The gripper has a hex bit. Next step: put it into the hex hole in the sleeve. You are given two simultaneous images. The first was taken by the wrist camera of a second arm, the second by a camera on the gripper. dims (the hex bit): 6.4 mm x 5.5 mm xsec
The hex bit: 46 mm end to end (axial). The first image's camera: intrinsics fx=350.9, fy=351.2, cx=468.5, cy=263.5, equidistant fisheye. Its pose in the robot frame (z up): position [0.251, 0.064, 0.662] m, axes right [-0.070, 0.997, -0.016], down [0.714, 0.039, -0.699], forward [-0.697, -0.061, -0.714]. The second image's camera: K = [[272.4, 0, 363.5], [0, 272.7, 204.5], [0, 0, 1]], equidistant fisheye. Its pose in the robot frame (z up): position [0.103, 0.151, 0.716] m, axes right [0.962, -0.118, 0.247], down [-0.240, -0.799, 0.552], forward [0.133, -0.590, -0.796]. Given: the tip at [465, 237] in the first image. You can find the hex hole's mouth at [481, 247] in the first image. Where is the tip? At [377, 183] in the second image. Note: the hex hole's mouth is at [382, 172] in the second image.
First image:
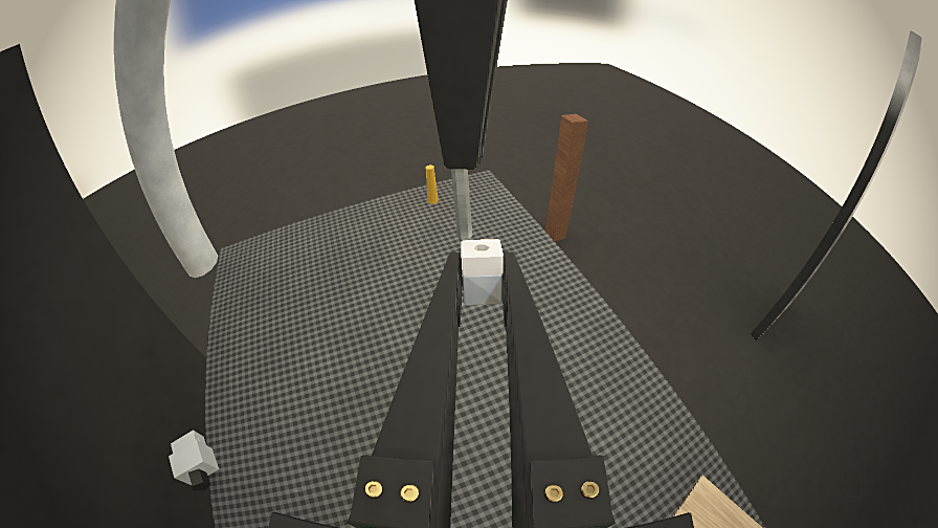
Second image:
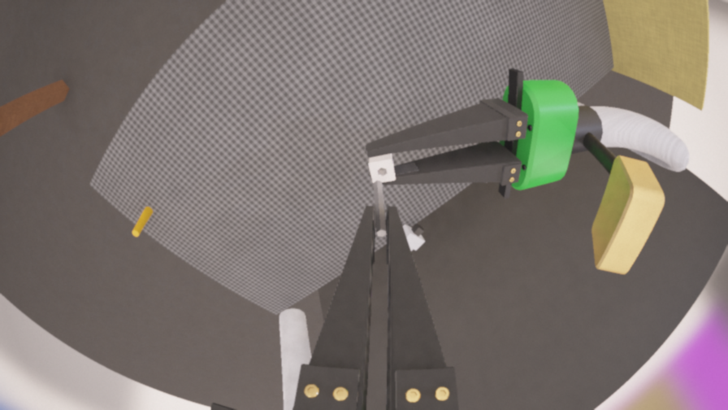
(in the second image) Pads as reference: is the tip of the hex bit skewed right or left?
Left
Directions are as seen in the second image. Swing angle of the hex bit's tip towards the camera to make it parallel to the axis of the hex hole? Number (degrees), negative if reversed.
-2
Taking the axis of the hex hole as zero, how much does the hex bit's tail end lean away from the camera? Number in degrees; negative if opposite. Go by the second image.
2
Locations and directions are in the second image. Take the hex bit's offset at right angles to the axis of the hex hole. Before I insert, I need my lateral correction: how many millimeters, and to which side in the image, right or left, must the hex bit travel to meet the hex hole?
3 mm, right
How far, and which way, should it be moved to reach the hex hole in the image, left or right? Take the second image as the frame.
3 mm right
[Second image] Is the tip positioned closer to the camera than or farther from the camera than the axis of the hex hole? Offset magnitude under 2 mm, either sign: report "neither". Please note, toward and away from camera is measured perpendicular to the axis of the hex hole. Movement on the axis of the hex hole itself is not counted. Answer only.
Farther
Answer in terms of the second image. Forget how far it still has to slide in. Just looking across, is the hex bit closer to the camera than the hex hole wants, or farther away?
farther away
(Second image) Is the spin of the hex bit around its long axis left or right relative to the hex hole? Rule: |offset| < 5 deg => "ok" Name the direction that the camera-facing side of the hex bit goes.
ok
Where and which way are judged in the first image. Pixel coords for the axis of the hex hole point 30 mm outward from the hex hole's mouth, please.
[479, 176]
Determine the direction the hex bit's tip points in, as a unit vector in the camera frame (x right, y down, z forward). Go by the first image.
[0.07, 0.86, 0.51]
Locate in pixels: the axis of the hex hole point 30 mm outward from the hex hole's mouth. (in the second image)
[383, 199]
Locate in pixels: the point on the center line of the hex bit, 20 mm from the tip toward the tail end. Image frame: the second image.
[379, 202]
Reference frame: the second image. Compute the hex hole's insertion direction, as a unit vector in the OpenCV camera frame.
[0.02, -0.63, 0.78]
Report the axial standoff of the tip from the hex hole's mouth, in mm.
3
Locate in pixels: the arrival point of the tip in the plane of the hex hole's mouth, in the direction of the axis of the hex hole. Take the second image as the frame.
[377, 181]
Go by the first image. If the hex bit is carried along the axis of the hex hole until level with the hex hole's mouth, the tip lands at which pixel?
[465, 243]
